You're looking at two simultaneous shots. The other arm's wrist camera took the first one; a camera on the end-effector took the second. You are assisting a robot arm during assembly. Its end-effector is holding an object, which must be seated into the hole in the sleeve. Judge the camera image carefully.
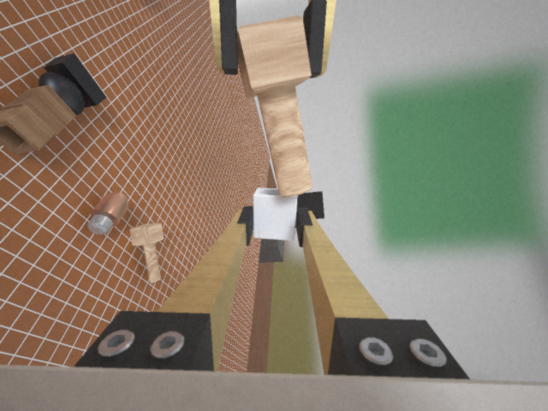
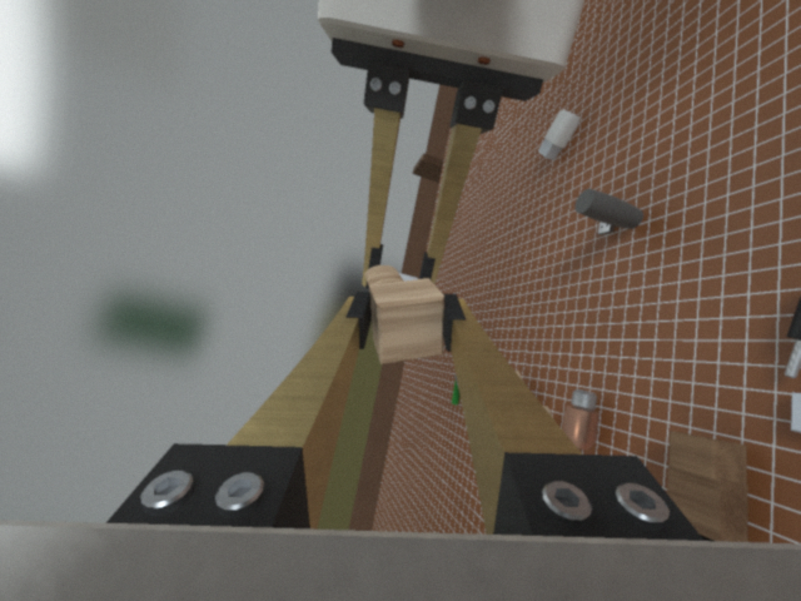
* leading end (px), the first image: (296, 193)
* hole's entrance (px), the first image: (276, 192)
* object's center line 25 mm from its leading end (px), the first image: (285, 138)
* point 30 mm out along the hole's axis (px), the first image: (277, 131)
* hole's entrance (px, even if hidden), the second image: (395, 298)
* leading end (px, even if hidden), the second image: (380, 273)
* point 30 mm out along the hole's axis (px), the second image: (393, 321)
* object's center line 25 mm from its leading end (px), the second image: (390, 290)
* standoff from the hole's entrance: 3.9 mm
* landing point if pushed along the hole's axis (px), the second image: (381, 270)
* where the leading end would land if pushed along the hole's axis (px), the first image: (296, 201)
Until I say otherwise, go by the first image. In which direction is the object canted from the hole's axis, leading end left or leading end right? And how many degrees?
14 degrees right
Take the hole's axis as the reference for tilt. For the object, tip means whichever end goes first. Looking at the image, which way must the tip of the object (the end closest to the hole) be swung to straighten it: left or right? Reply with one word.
left
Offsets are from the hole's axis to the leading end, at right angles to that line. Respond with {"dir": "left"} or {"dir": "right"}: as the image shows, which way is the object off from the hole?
{"dir": "right"}
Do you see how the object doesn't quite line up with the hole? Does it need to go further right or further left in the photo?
It needs to go further left.
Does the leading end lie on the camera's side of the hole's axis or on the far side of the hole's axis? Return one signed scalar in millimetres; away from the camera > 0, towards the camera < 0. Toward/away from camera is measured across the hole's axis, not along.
-12.8
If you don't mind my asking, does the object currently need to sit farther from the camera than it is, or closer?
farther
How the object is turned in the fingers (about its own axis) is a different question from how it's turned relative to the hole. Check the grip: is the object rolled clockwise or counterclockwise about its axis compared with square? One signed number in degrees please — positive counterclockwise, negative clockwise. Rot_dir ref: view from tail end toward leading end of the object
+3
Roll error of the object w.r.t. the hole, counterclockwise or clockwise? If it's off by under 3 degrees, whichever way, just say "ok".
counterclockwise
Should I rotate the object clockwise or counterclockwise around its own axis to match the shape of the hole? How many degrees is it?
18 degrees clockwise
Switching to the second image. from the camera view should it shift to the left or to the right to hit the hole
to the right
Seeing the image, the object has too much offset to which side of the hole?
The left
